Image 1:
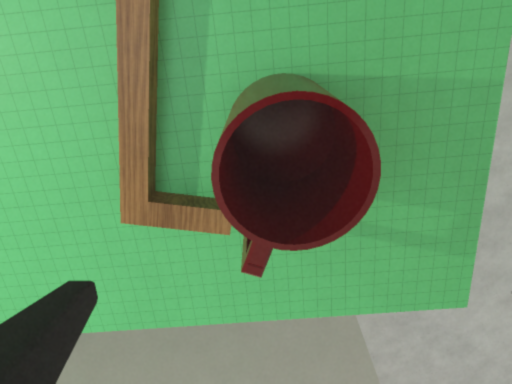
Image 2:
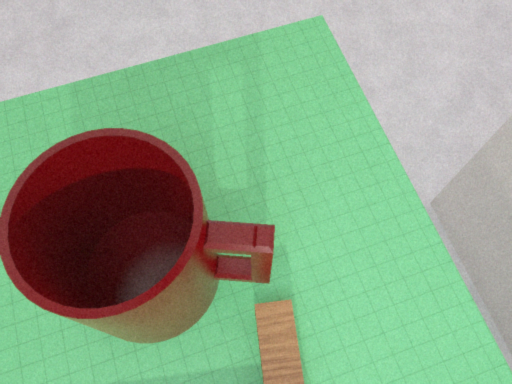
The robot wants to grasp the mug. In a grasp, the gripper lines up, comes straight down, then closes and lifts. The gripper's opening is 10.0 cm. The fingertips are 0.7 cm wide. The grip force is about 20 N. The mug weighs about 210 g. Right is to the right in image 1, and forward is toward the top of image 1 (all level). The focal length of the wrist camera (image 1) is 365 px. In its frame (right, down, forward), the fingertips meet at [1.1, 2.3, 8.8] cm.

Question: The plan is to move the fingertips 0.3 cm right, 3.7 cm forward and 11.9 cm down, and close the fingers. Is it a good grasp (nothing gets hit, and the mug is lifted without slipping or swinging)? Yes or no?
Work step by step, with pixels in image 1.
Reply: Open fingertips: [187, 81] and [386, 77]
Their height above the table: 5.4 cm
Way in: clear.
The fingers overlap it by 3.6 cm from their tips.
They only catch its edge, so the first finger pushes it aside.
Answer: No

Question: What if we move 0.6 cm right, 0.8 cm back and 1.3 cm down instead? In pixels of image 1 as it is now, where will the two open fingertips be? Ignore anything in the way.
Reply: [141, 285] and [498, 281]

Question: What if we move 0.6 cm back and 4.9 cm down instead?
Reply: [153, 221] and [423, 217]

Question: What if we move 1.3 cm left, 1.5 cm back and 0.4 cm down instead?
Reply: [61, 325] and [438, 321]
